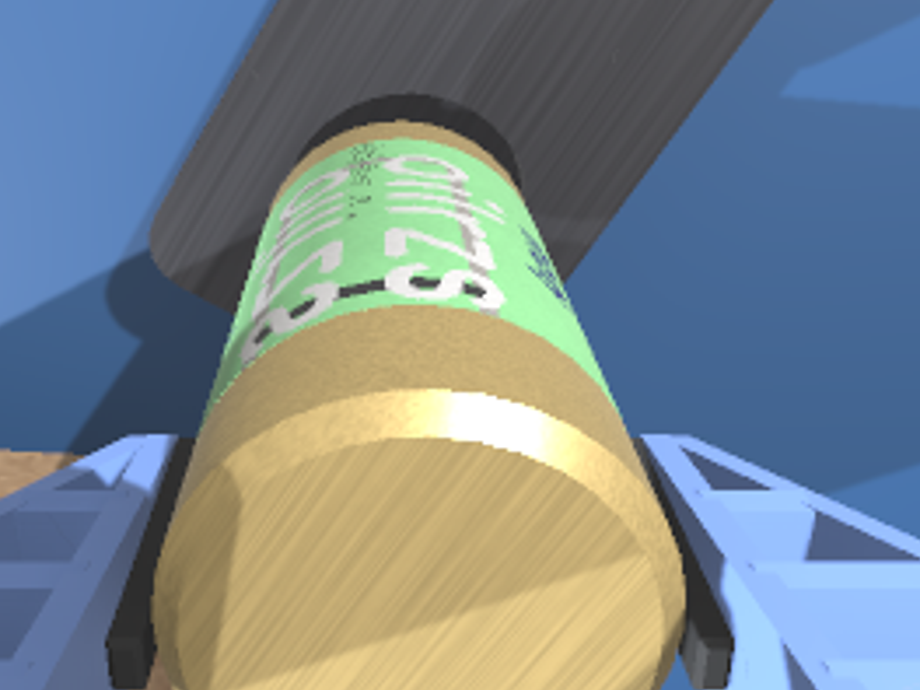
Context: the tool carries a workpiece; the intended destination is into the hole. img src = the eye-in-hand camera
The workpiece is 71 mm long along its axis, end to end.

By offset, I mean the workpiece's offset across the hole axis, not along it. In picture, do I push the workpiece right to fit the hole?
Yes
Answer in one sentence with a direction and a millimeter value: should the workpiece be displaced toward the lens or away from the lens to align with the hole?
It should be displaced 2 mm away from the lens.
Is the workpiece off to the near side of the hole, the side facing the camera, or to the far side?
near
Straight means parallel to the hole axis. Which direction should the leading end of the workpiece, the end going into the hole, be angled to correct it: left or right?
left
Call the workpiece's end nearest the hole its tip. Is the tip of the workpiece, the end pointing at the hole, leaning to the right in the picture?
Yes
